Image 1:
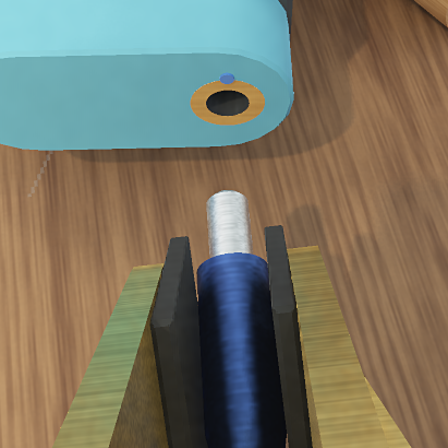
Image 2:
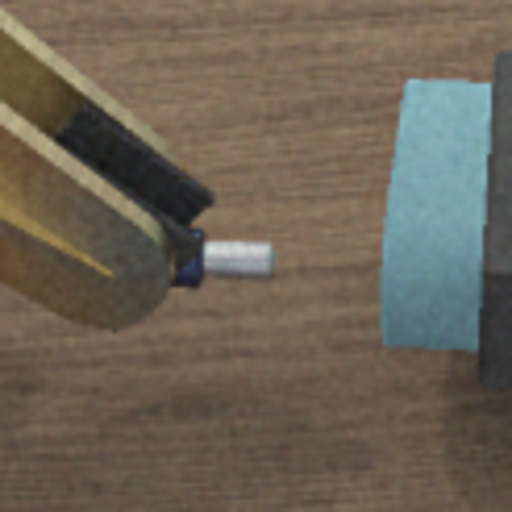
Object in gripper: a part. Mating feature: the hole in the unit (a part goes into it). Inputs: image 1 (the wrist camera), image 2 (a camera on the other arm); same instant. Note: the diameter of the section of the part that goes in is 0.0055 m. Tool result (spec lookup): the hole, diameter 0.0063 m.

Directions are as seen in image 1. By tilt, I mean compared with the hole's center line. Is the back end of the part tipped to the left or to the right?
right
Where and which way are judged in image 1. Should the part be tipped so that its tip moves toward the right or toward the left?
Its tip should move toward the right.
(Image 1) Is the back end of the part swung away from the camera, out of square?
No
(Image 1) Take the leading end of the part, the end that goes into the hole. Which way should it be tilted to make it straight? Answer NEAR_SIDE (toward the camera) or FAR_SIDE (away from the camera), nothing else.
NEAR_SIDE
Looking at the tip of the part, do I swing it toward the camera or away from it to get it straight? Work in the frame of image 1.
Toward
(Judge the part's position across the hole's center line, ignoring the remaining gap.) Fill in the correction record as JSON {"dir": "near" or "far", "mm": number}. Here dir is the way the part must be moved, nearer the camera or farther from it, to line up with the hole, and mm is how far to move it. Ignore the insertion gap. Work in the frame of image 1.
{"dir": "far", "mm": 1.3}
